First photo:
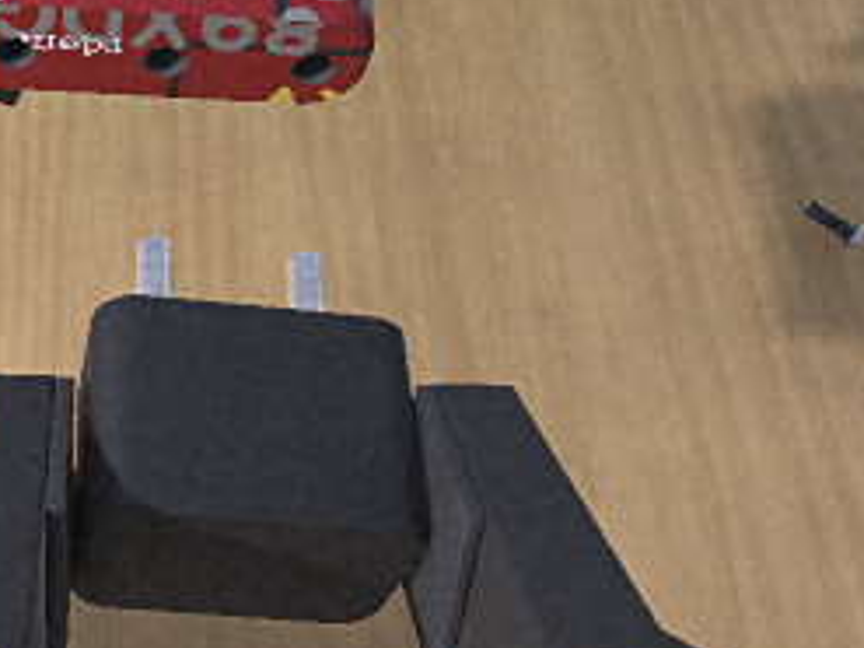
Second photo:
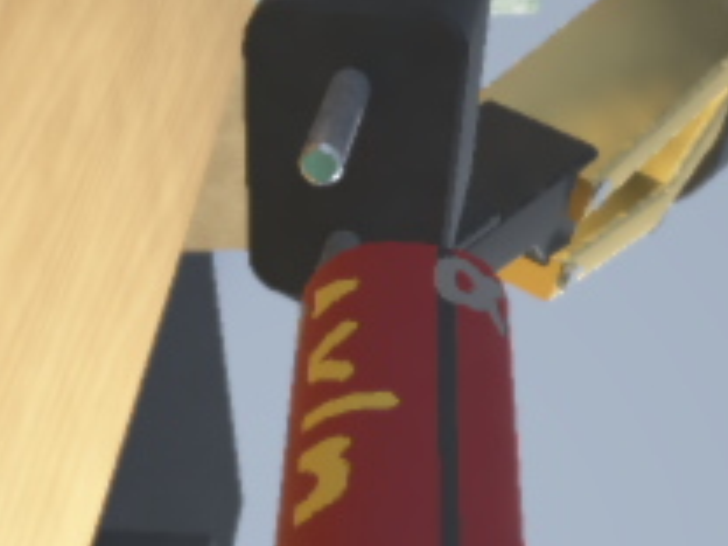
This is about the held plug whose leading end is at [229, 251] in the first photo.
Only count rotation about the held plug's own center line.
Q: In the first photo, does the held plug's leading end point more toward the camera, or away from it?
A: away

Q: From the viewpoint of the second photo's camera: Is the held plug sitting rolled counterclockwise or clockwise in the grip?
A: counterclockwise

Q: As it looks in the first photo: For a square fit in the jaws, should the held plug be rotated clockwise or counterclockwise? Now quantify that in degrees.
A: counterclockwise, 6.6°

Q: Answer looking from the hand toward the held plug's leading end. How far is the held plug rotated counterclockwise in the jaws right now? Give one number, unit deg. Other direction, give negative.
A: -6.6
